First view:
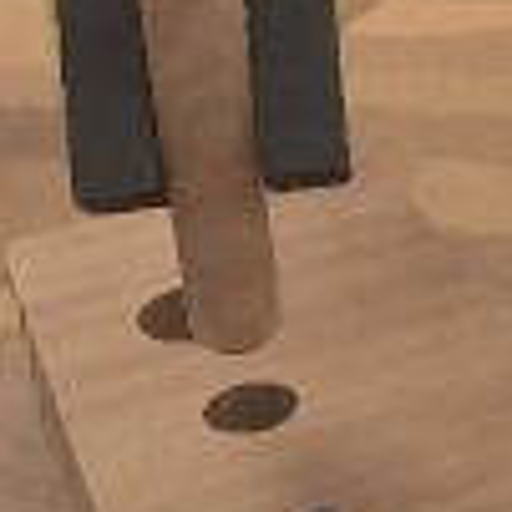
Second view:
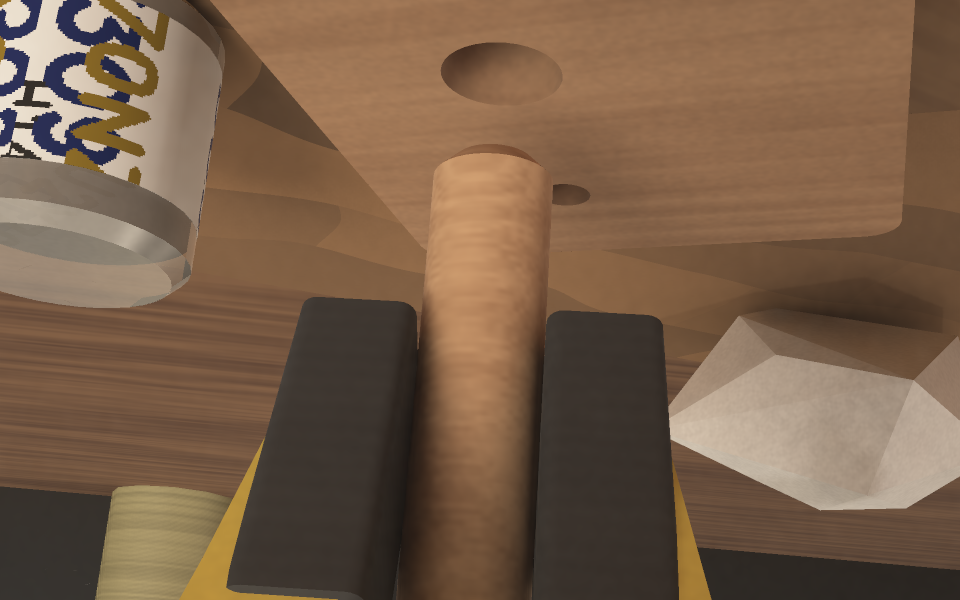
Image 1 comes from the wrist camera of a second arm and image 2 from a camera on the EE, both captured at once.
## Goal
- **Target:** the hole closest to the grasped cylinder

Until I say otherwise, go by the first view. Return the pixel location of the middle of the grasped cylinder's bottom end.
[239, 339]
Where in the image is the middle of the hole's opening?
[250, 407]
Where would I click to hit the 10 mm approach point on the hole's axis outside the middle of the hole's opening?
[237, 323]
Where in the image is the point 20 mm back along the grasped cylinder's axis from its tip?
[212, 160]
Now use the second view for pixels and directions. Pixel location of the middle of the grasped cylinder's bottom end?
[494, 162]
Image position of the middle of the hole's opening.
[501, 75]
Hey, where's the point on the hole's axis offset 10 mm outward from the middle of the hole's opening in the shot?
[493, 184]
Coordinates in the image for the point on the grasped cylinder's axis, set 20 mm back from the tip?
[477, 402]
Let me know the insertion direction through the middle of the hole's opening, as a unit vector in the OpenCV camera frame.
[0.07, -0.94, 0.34]
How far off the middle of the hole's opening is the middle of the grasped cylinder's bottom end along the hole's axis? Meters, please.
0.0081 m
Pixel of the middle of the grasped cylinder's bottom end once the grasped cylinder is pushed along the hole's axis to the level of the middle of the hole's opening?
[500, 74]
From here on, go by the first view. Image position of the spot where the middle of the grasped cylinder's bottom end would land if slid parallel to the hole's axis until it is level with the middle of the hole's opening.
[250, 406]
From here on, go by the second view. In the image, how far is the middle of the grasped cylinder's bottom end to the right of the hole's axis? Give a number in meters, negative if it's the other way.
-0.0001
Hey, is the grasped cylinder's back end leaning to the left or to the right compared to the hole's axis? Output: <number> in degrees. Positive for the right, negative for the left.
0
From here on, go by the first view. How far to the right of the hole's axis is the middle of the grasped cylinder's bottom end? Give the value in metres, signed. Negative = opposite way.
0.0000
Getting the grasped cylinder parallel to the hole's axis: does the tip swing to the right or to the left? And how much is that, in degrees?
0 degrees
